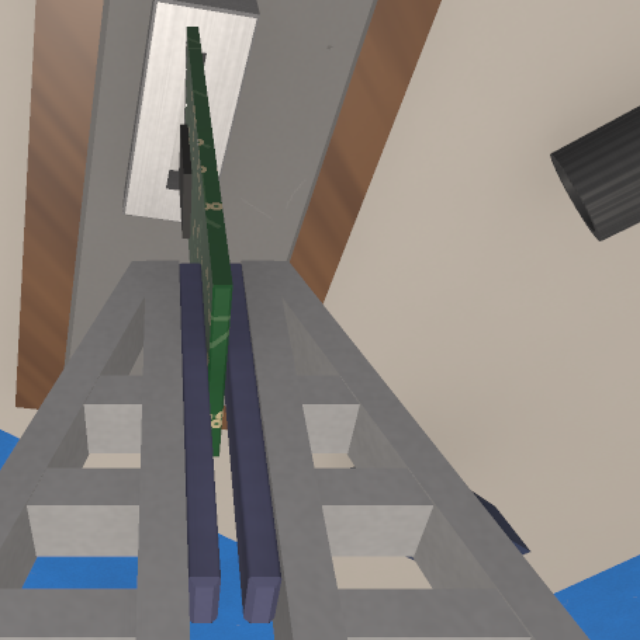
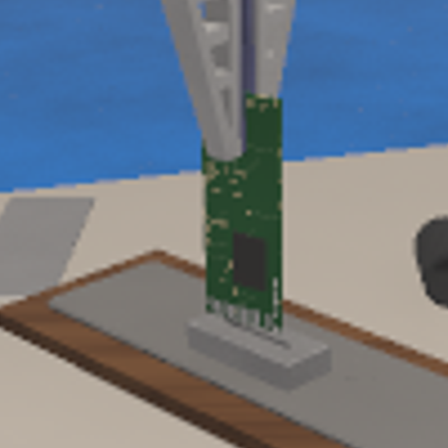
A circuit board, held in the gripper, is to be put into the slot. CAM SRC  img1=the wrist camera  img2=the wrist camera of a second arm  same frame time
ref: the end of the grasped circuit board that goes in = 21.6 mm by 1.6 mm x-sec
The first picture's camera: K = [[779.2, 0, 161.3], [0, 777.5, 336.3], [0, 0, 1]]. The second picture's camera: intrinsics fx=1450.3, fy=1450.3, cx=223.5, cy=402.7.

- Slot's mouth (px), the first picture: (184,125)
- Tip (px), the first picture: (190,103)
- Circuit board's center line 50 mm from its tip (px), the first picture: (213,343)
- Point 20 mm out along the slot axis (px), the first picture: (188,198)
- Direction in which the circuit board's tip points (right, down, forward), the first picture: [-0.02, -0.67, 0.74]
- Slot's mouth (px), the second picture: (257,332)
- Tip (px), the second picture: (244,321)
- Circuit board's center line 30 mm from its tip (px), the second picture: (242,200)
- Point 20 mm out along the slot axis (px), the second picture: (255,253)
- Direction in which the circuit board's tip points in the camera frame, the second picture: [0.02, 0.89, 0.46]
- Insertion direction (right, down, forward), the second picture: [0.03, 0.88, 0.47]
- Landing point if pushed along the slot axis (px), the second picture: (244,327)
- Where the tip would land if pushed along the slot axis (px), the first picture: (190,98)
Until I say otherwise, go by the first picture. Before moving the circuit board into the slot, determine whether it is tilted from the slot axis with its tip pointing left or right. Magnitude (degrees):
Left, 1 deg
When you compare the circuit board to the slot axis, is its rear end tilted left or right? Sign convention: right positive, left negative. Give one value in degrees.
1
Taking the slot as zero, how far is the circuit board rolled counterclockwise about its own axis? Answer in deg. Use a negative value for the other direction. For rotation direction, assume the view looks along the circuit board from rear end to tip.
9
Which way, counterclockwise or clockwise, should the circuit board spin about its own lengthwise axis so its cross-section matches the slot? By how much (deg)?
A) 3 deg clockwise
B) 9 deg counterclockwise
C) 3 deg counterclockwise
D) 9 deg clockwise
D
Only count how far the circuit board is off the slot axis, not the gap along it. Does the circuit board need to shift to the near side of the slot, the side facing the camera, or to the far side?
far
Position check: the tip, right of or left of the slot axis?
Right
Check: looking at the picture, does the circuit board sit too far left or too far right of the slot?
Too far right
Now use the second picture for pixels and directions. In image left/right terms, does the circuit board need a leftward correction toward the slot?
No
